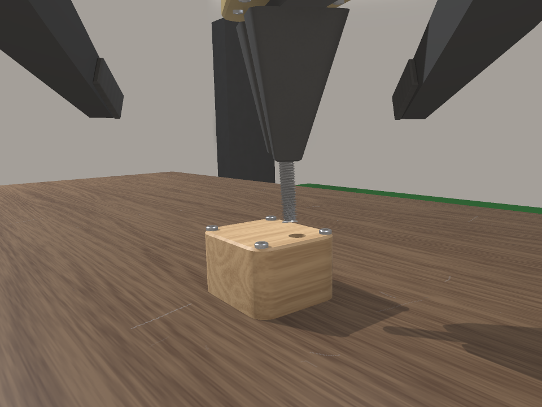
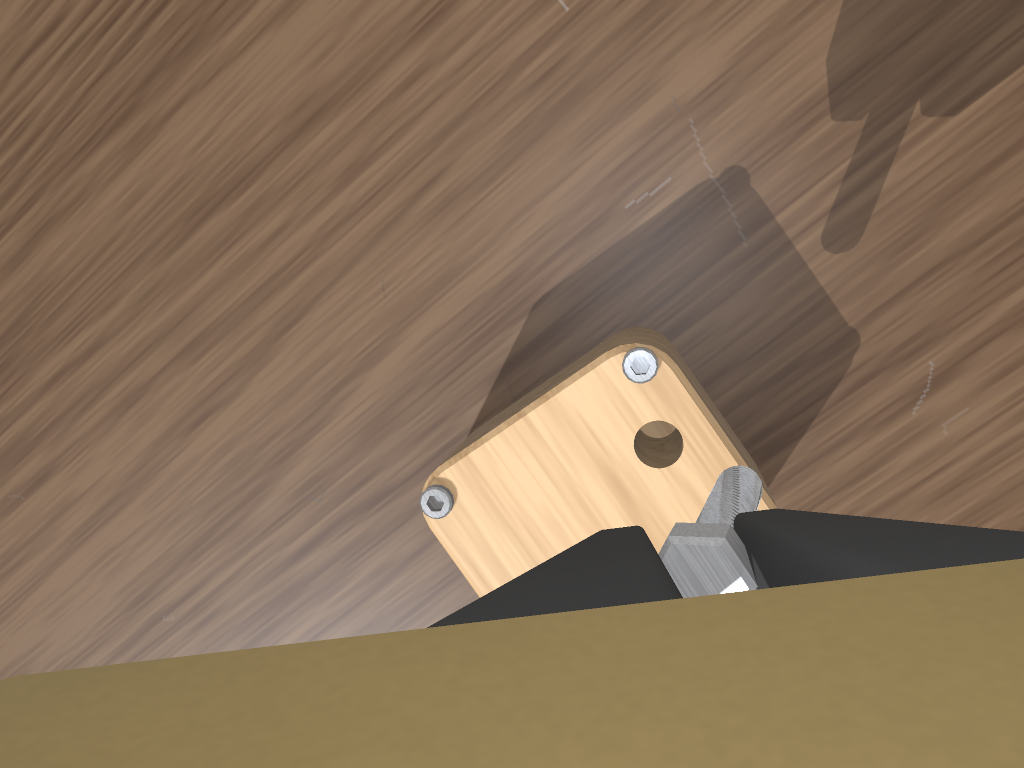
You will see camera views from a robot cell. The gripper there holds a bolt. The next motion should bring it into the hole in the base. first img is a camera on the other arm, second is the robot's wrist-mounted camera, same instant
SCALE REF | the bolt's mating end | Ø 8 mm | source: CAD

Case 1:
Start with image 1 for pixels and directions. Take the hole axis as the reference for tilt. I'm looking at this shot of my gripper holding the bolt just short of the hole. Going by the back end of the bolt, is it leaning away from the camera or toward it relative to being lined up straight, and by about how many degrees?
Away from the camera, 13°

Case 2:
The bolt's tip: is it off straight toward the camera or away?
Toward, by 13°.

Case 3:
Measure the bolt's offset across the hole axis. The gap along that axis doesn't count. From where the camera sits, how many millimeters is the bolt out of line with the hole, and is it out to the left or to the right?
3.6 mm, to the left

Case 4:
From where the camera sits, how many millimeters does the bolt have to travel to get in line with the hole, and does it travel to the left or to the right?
3.6 mm, to the right

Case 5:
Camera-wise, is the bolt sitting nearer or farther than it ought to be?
nearer

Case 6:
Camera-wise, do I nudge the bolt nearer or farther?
farther
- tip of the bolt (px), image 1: (289, 222)
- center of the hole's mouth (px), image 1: (297, 235)
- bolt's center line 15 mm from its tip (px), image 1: (288, 191)
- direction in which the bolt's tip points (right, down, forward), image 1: [0.06, 1.00, -0.06]
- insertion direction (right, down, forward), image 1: [0.02, 0.99, 0.16]
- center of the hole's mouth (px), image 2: (658, 444)
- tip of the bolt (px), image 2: (739, 486)
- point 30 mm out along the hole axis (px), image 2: (660, 490)
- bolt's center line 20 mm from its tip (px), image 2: (723, 525)
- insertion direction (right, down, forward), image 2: [0.17, -0.16, 0.97]
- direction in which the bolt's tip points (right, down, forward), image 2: [0.38, -0.18, 0.91]
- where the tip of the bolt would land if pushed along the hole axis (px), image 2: (734, 470)
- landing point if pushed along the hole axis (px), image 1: (290, 242)

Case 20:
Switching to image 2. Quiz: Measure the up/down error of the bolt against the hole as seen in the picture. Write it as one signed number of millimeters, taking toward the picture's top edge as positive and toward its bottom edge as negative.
-4.5 mm
